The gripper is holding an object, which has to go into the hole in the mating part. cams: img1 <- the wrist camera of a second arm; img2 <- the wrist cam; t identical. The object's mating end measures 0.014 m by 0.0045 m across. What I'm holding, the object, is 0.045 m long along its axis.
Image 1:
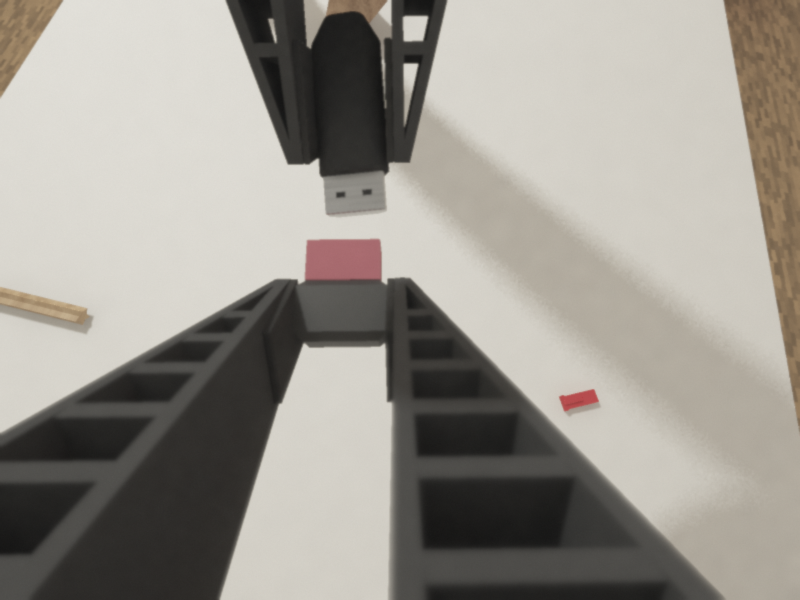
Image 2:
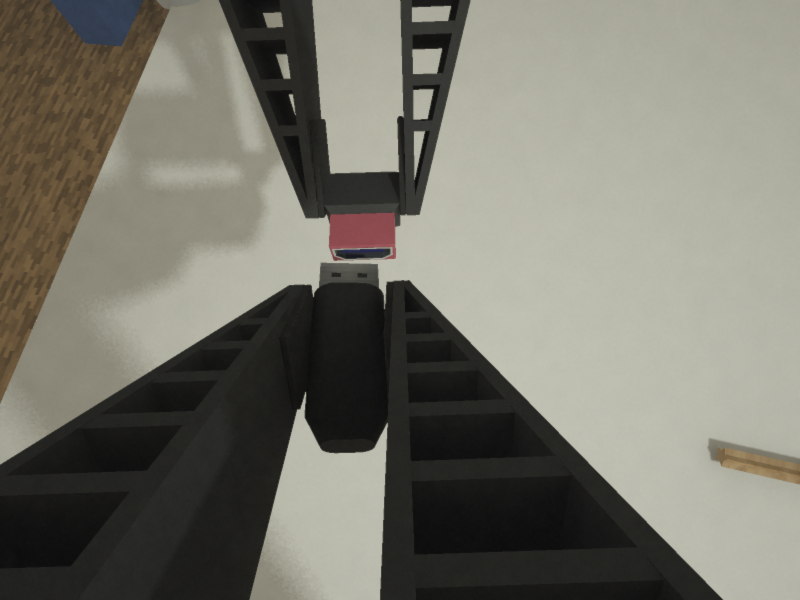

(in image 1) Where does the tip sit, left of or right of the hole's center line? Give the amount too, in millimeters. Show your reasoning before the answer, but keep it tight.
Tip at [357, 213], hole at [345, 244]
Gap along the axis ≈ 6.3 mm
Pushed straight in, it lands at [356, 238]
Its miss has a component of 11.2 px right
Scale that way ≈ 4.31 px/mm
Offset = 11.2 / 4.31 = 2.6 mm
=> Right, 2.6 mm

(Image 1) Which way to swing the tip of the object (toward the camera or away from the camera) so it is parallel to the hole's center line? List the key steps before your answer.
Tip at [357, 213]
30 mm back along its center line: [348, 86]
If it were straight, that would be at [359, 108]
The difference has a component of 25.1 px toward the camera
At about 3.0 px/mm, that's 25.1 / 3.0 = 8.4 mm
Its rear end leans asin(8.4 / 30) = 16° that way, so its tip points away from the camera
=> Toward

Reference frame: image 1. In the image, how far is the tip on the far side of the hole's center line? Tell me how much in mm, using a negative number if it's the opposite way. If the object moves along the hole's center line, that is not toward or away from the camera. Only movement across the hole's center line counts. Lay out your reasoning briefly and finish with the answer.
Image 1: tip at [357, 213], hole at [345, 244]
Image 2: tip at [349, 269], hole at [363, 253]
Let g be the gap along the axis, d the offset away from image 1's camera, and s the offset to the right in image 1
s ≈ 2.6 mm
In image 1 it looks 7.3 mm out along the axis: 0.91 g - 0.41 d + 0.01 s = 7.3
In image 2 it looks 3.9 mm out along the axis: 0.87 g + 0.48 d + 0.11 s = 3.9
Solving: g = 6.3 mm, d = -3.8 mm
=> -3.8

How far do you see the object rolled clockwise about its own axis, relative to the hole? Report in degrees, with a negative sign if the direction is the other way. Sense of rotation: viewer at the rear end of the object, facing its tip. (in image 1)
+8

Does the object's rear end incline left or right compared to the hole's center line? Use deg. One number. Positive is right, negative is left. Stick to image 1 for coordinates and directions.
-5
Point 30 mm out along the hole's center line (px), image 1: [348, 138]
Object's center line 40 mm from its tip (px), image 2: [348, 418]
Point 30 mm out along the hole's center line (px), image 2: [361, 365]
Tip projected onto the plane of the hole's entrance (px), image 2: [350, 247]
